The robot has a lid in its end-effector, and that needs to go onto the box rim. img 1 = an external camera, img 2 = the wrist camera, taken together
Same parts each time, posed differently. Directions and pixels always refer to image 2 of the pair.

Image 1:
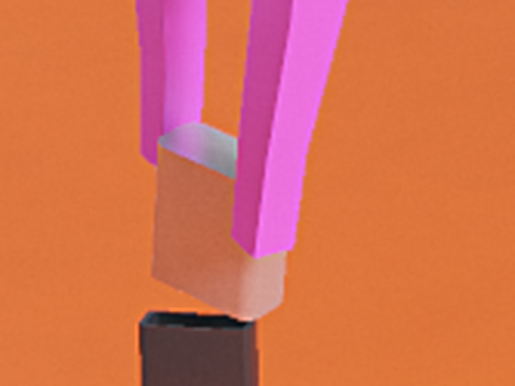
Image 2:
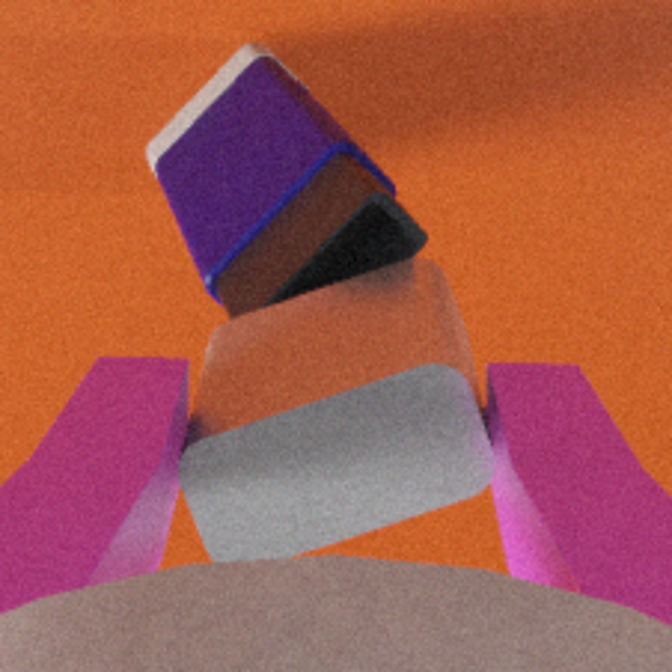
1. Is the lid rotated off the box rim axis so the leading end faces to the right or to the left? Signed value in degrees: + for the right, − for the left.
+14
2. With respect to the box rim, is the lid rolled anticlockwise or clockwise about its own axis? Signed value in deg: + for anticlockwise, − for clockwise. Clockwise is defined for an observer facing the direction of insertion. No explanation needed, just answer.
-25
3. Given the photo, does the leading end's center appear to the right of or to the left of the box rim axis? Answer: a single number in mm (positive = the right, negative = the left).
-1.1

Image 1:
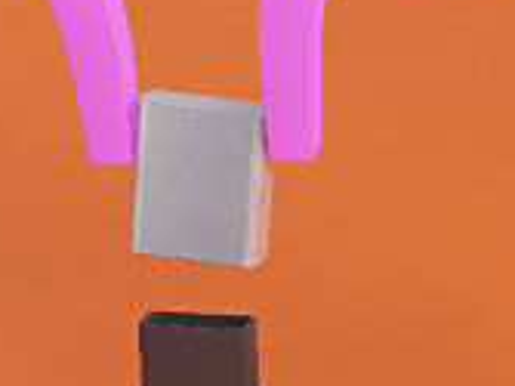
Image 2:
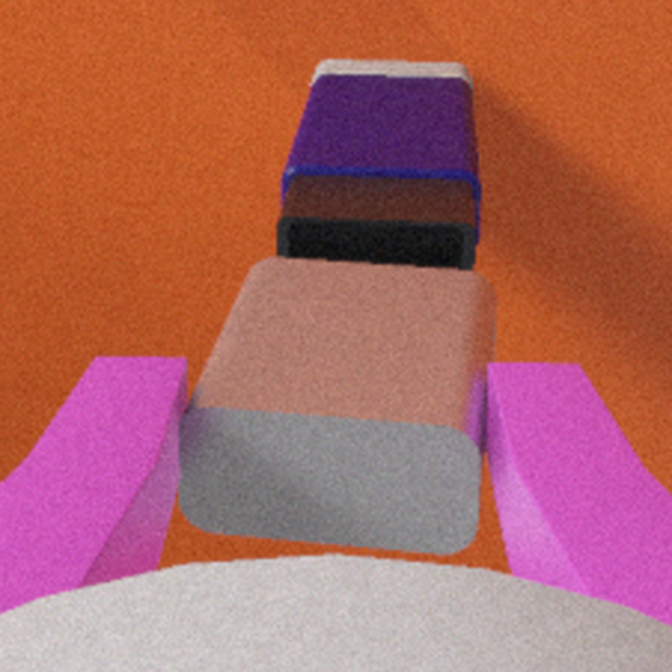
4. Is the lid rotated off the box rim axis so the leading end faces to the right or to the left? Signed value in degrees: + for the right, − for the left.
+4
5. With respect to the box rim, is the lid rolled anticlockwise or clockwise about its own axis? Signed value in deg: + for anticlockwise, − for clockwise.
0
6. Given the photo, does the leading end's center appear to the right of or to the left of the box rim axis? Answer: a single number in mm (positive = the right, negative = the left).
+0.2
